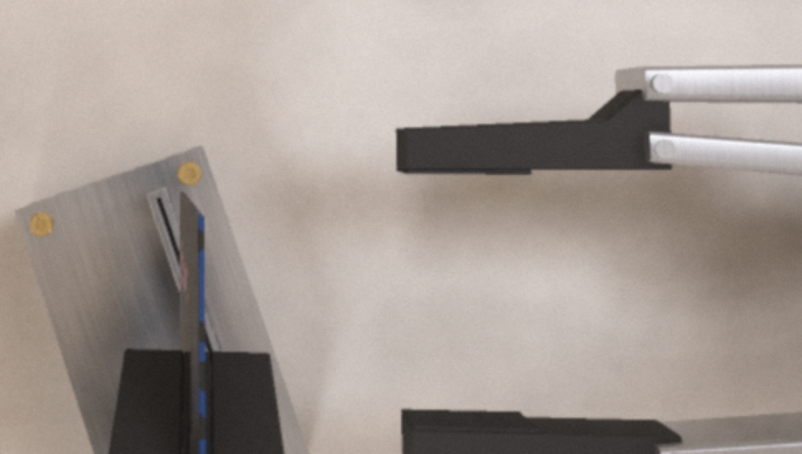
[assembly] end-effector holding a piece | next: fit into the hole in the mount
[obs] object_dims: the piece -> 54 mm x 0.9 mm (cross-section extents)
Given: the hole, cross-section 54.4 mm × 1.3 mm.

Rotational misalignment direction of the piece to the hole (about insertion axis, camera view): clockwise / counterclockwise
clockwise

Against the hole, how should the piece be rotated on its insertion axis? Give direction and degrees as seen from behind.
Anticlockwise 19°

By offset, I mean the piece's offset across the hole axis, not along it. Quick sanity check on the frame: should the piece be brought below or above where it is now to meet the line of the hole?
Below

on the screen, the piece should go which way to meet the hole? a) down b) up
a
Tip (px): [181, 311]
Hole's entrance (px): [195, 305]
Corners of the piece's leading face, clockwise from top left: [179, 197], [183, 197], [183, 427], [179, 427]
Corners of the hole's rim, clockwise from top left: [157, 202], [162, 201], [233, 410], [228, 412]
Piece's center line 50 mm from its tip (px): [190, 359]
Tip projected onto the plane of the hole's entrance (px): [179, 301]
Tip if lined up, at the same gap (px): [197, 315]
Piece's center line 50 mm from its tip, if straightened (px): [190, 359]
